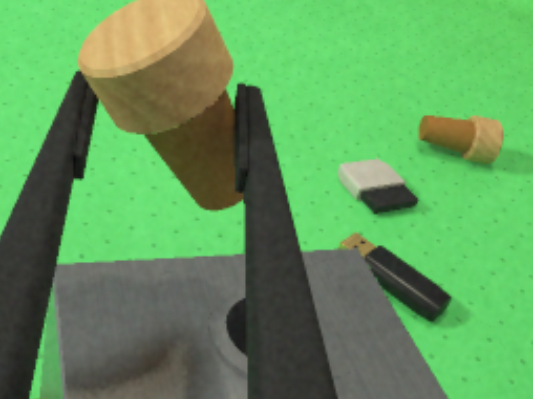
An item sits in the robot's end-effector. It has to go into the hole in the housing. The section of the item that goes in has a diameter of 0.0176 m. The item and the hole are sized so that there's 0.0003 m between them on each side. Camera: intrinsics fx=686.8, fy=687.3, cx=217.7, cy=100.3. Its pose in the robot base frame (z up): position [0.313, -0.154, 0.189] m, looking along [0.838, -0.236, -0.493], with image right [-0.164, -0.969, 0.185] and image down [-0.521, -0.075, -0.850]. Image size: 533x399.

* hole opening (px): (269, 329)
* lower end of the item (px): (225, 184)
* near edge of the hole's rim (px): (261, 363)
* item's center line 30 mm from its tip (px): (162, 71)
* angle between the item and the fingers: 96°
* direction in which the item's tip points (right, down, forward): [0.38, 0.75, 0.54]
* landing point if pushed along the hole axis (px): (203, 273)
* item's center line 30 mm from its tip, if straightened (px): (256, 54)

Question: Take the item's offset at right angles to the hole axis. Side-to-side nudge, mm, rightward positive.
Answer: 17 mm

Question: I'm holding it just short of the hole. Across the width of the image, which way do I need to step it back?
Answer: To the right.

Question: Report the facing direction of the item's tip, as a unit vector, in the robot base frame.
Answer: [0.00, -0.55, -0.83]

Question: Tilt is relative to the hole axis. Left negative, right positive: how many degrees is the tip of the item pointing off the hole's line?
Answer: 31°

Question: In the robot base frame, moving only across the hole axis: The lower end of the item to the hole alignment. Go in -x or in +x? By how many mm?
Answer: -x, 15 mm

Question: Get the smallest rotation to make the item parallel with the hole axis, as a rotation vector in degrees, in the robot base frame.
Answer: [34, 0, 0]

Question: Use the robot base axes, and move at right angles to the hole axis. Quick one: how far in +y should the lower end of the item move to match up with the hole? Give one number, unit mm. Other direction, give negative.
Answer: -12

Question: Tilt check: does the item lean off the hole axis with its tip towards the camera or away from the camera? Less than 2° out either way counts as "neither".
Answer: away

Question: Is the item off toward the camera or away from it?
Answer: away

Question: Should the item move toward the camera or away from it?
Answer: toward
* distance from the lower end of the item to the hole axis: 19 mm
